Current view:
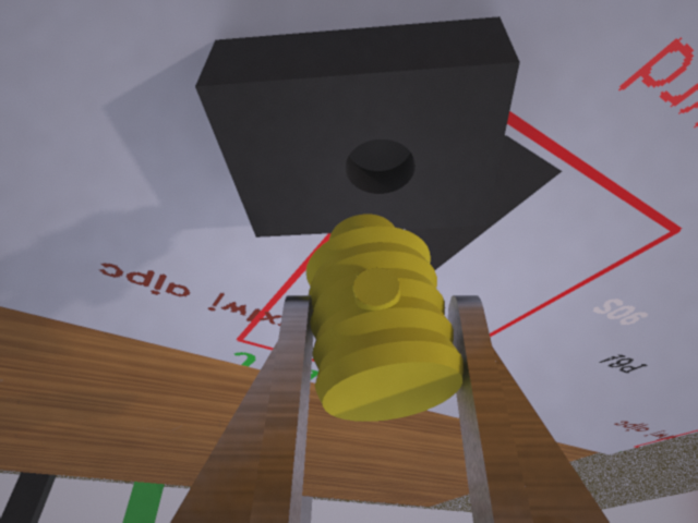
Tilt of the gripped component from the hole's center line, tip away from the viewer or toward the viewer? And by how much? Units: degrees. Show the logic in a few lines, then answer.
If it were straight, the gripped component would be seen about 49° from end-on
It's seen about 49° from end-on
Its back end leans 49 - 49 = 0°
Answer: 0 degrees
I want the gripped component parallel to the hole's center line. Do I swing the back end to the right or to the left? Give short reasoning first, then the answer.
Tip at (362, 237)
30 mm back along its center line: (386, 360)
If it were straight, that would be at (362, 362)
The difference has a component of 23.6 px to the right
At about 5.57 px/mm, that's 23.6 / 5.57 = 4.2 mm
Its back end leans asin(4.2 / 30) = 8° that way, so its tip points to the left
Answer: left
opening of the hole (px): (380, 168)
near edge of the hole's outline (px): (380, 139)
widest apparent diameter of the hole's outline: 70 px
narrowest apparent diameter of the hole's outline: 54 px
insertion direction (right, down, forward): [0.00, -0.78, 0.62]
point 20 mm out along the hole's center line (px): (382, 227)
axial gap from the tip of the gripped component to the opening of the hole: 21.0 mm
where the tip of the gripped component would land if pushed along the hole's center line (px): (362, 174)
